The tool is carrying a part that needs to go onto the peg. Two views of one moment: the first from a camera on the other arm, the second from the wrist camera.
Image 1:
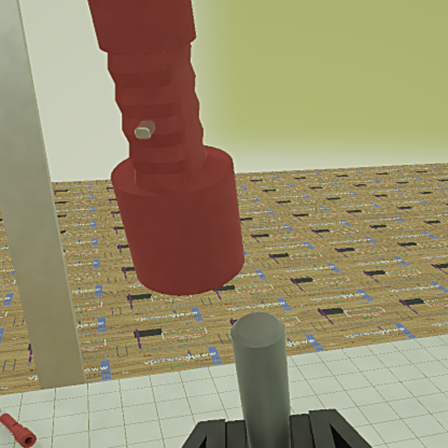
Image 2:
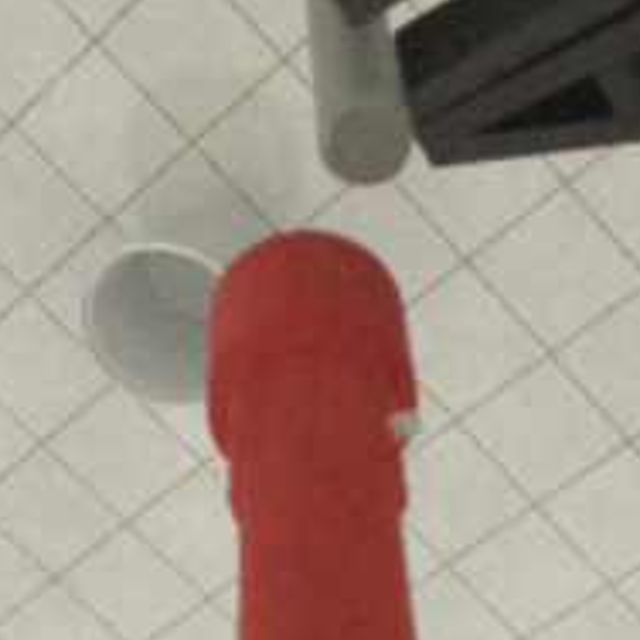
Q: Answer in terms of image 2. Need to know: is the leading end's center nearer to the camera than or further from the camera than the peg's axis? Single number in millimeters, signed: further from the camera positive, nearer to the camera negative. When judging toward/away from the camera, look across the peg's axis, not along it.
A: 10

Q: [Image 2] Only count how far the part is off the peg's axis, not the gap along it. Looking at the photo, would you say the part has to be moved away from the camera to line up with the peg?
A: No
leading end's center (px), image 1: (191, 265)
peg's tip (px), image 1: (257, 325)
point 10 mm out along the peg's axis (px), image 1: (248, 243)
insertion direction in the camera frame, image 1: [0.06, 0.74, 0.67]
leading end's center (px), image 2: (307, 320)
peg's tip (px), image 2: (365, 144)
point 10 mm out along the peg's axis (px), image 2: (375, 206)
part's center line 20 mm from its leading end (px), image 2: (317, 479)
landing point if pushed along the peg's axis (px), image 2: (306, 301)
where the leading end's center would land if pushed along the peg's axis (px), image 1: (194, 286)

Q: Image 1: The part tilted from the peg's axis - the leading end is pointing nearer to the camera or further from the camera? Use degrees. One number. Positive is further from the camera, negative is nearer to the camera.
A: 0

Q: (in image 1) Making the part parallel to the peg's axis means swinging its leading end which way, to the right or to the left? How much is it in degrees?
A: 0 deg
